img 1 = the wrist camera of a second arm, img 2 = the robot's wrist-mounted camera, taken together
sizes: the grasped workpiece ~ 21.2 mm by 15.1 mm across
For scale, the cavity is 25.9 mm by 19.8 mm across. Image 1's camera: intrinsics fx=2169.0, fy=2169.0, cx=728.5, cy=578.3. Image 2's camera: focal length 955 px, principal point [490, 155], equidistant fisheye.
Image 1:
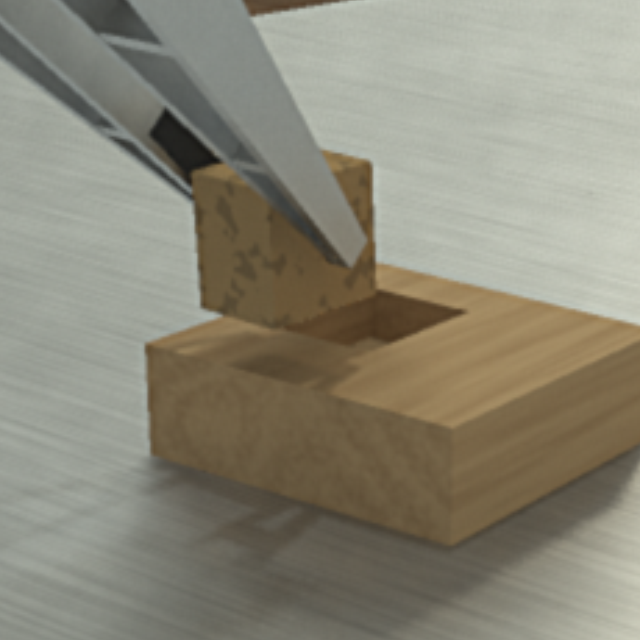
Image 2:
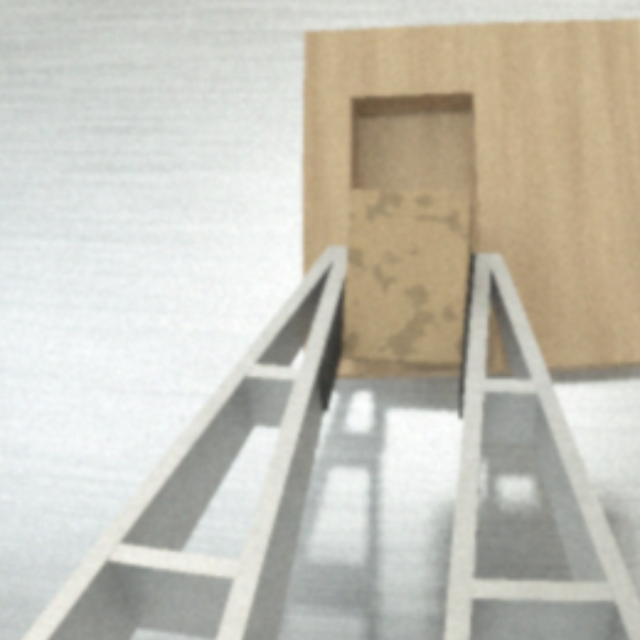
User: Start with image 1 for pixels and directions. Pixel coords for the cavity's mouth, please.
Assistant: [370, 318]
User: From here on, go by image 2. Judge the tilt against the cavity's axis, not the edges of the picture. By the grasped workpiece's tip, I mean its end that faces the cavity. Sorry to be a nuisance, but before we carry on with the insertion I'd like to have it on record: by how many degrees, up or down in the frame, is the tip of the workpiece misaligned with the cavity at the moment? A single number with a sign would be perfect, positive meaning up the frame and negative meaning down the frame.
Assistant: +2°
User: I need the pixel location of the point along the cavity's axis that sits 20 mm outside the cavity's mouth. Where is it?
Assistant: [403, 134]
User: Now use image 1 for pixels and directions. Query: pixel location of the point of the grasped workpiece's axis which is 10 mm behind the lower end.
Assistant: [286, 236]
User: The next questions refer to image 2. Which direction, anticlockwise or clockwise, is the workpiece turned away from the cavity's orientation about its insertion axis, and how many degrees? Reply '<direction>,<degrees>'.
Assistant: clockwise,5
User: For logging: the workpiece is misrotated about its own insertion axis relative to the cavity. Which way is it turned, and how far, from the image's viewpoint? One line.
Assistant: clockwise 5 degrees
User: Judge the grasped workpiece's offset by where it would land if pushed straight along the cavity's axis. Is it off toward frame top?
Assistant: No
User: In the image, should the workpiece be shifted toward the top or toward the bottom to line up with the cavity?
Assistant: Toward the top
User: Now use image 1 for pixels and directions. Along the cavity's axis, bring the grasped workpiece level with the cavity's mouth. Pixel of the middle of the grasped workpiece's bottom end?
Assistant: [291, 351]
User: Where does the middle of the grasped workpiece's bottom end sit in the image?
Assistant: [290, 302]
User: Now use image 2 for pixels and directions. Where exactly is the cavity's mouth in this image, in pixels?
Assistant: [413, 172]
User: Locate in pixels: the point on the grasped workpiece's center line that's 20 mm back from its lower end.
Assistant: [406, 276]
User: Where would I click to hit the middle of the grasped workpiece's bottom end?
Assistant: [418, 292]
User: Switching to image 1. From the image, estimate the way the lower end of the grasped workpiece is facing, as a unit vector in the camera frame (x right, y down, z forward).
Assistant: [-0.04, 0.90, 0.43]
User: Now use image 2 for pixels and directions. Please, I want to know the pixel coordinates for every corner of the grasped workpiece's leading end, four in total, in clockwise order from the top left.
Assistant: [371, 218], [474, 223], [467, 368], [363, 362]
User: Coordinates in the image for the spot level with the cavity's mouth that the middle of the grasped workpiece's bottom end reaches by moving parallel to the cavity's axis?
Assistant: [422, 299]
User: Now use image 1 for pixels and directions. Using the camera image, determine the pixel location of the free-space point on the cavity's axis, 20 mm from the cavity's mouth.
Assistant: [369, 193]
